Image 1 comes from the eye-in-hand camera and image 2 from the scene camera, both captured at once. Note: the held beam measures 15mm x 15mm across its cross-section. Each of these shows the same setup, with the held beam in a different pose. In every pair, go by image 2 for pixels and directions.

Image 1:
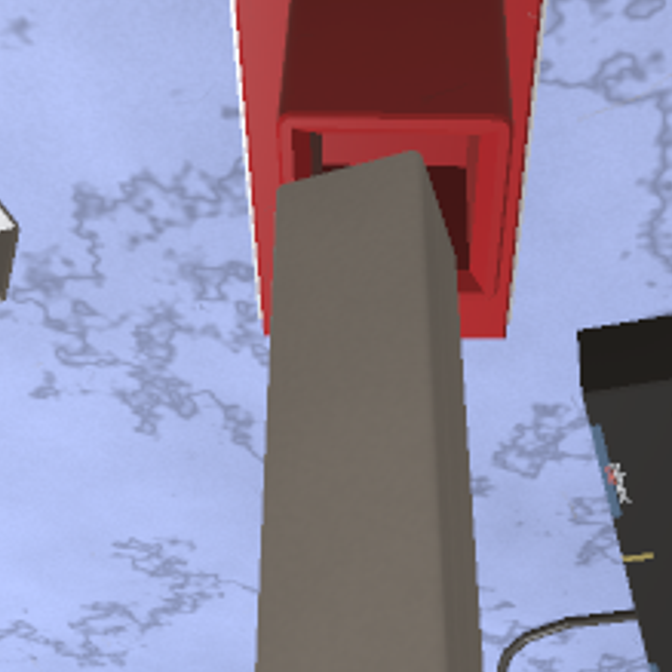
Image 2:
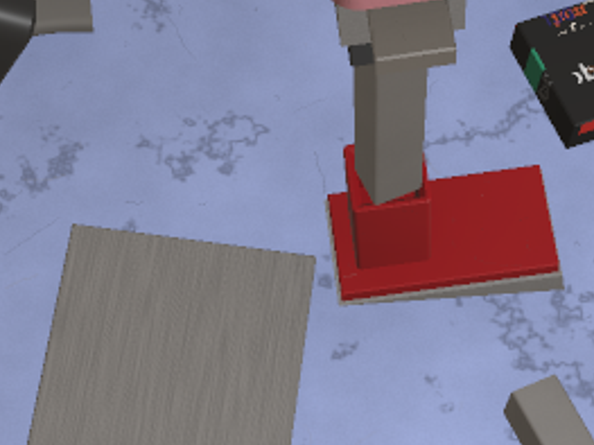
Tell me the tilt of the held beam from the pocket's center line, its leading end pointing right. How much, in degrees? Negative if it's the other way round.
-2

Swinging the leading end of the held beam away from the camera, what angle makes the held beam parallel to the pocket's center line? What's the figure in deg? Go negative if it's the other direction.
2

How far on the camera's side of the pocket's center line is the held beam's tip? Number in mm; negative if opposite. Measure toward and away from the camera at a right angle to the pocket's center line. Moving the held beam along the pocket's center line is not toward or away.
2.5

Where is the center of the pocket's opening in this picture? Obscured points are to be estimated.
(386, 172)

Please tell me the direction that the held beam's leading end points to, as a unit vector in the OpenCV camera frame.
[0.08, 0.42, 0.90]

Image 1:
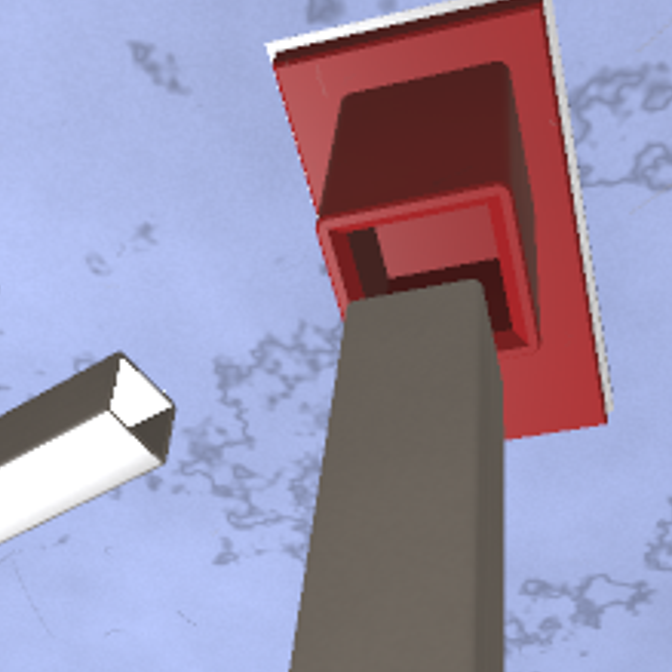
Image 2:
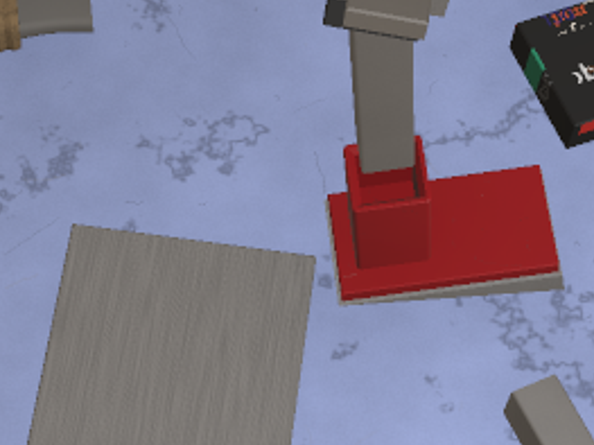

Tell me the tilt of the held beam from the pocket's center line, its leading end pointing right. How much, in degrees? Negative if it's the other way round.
0

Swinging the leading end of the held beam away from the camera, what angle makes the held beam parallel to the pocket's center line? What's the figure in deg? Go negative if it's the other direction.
0

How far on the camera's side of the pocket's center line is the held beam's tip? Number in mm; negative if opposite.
0.0

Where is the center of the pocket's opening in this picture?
(386, 172)

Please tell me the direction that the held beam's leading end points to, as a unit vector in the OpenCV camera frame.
[0.12, 0.38, 0.92]

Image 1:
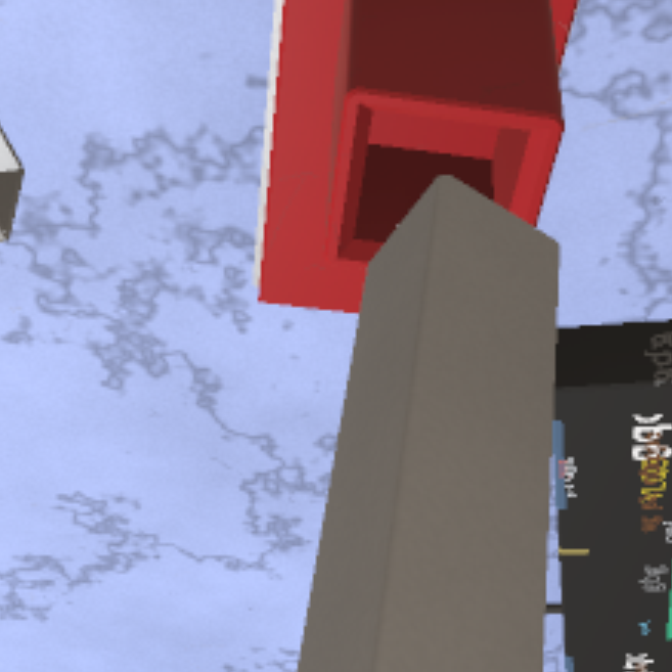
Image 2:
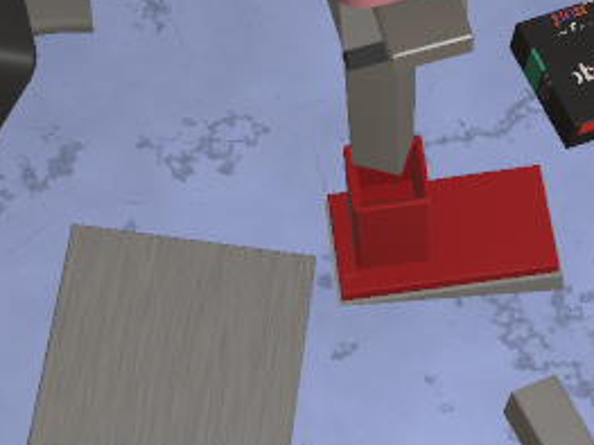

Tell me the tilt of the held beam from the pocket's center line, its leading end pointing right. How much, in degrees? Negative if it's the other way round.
0

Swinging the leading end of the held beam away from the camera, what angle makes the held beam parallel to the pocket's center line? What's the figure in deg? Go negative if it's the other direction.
-5

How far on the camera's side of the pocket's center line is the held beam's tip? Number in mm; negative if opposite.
-2.2

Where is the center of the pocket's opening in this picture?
(386, 172)

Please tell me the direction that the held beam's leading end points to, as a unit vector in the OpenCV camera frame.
[0.11, 0.30, 0.95]

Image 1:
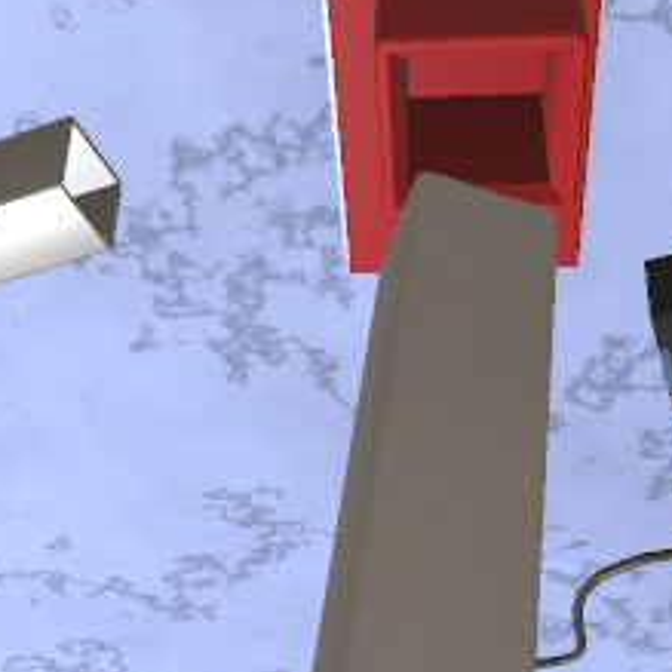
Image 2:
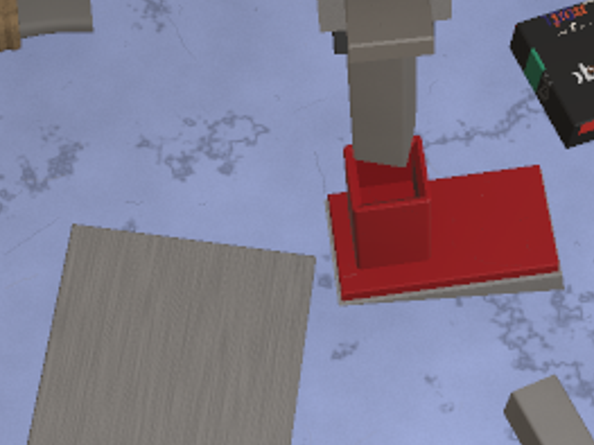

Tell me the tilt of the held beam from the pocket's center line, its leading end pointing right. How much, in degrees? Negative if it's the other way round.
0

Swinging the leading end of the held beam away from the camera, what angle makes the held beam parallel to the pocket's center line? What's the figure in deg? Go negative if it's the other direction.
-6

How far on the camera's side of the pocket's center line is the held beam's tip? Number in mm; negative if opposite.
2.0

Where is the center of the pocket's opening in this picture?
(386, 172)

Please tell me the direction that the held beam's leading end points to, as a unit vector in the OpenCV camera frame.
[0.11, 0.30, 0.95]

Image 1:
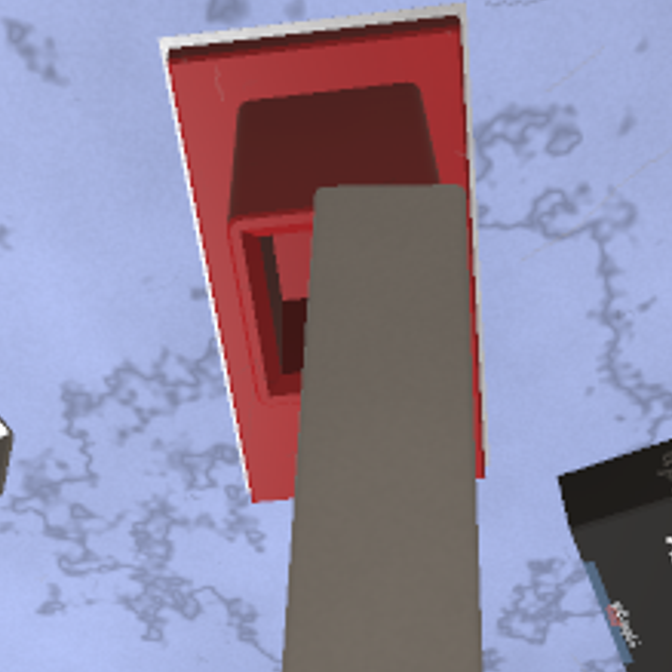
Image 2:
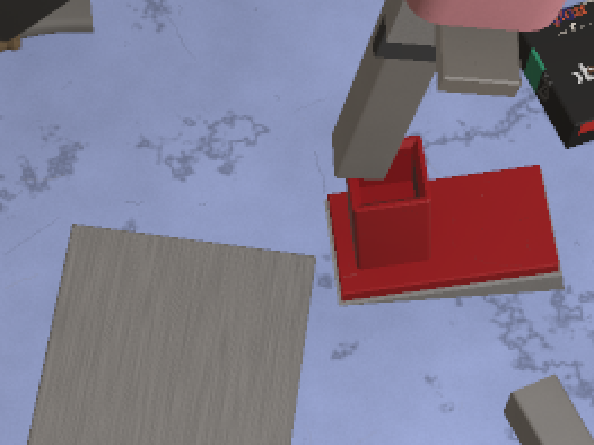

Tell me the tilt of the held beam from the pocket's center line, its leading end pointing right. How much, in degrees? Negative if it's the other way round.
-14

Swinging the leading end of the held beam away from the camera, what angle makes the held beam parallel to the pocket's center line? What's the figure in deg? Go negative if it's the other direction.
-4

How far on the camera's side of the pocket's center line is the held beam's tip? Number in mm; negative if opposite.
-4.8

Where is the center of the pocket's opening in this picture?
(386, 172)

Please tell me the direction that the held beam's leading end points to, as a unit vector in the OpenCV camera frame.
[-0.13, 0.33, 0.94]
